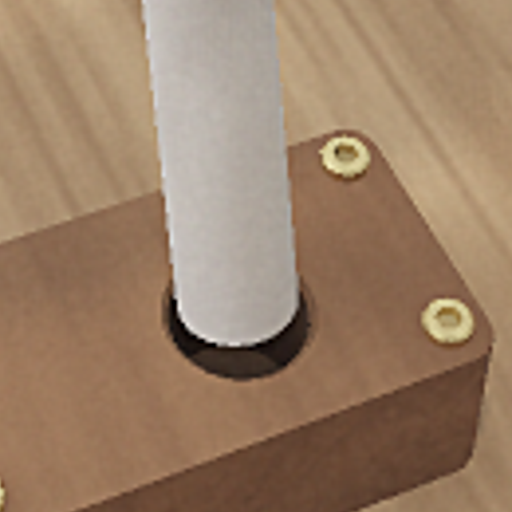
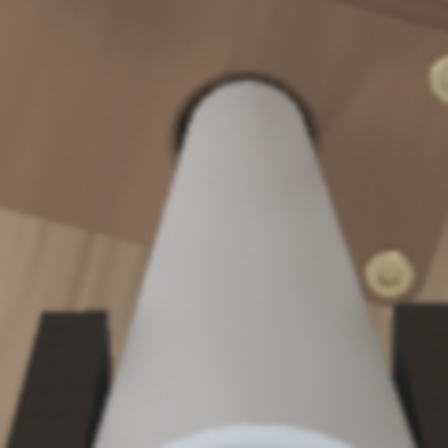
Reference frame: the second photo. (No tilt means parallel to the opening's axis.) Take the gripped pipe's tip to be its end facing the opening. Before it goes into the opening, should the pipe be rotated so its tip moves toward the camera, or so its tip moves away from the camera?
It should be rotated so its tip moves toward the camera.

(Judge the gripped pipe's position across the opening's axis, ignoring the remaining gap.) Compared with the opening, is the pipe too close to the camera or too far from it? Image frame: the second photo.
Too close
